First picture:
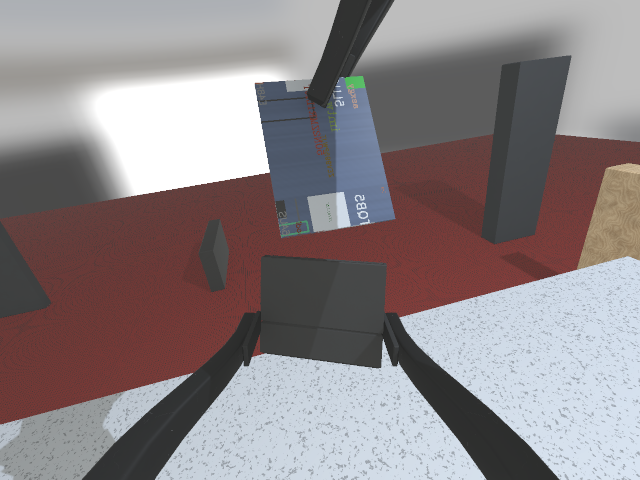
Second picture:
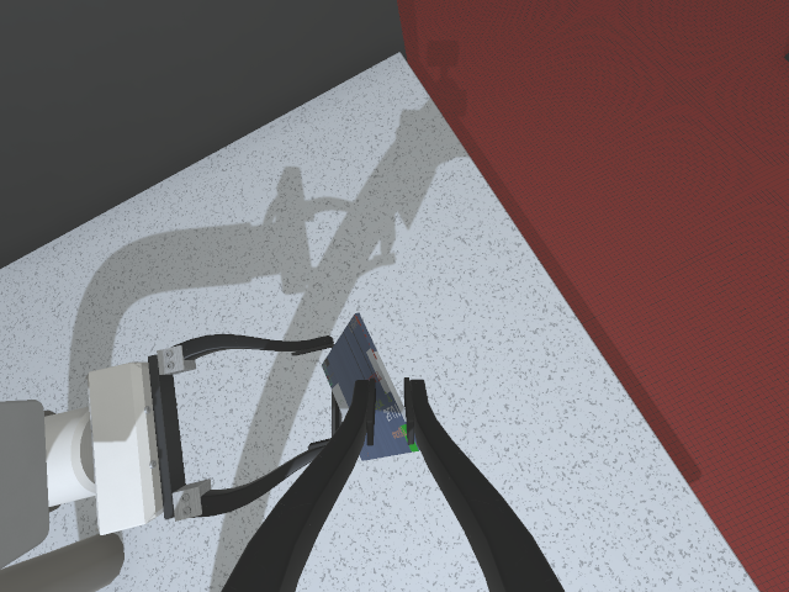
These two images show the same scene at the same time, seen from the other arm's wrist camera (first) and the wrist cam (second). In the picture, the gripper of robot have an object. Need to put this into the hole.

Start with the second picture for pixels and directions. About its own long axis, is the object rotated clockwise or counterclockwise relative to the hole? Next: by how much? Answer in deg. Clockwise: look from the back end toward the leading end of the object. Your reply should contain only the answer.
counterclockwise, 22 degrees

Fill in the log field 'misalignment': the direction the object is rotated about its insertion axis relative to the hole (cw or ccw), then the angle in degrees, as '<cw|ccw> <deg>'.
ccw 22

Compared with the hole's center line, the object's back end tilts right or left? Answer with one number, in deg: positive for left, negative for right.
-10

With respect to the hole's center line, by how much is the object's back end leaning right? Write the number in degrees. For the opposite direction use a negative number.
10

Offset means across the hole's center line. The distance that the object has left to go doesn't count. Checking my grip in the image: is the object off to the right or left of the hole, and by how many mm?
Right, 2.8 mm

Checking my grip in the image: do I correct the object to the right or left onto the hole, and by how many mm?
Left, 2.8 mm

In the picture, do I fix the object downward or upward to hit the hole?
Fix it upward in the picture.

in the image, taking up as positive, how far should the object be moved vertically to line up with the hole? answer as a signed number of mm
+7.8 mm

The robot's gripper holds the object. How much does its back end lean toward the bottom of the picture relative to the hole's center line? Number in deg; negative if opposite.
-15

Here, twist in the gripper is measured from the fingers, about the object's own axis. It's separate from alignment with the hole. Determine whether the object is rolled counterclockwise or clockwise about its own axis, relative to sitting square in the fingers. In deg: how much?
counterclockwise, 27 degrees
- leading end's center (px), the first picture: (340, 228)
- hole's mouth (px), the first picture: (322, 259)
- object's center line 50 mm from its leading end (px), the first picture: (321, 133)
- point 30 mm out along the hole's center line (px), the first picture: (324, 198)
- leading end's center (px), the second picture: (342, 410)
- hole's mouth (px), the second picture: (337, 394)
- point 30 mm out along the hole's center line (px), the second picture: (338, 399)
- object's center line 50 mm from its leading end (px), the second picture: (366, 393)
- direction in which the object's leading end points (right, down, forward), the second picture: [-0.34, 0.44, 0.83]
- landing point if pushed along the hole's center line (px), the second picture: (341, 407)
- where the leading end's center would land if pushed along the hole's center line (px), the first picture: (339, 259)

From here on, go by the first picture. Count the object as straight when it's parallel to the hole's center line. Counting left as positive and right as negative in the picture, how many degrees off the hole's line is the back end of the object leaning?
13°

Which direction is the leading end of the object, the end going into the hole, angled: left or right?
right
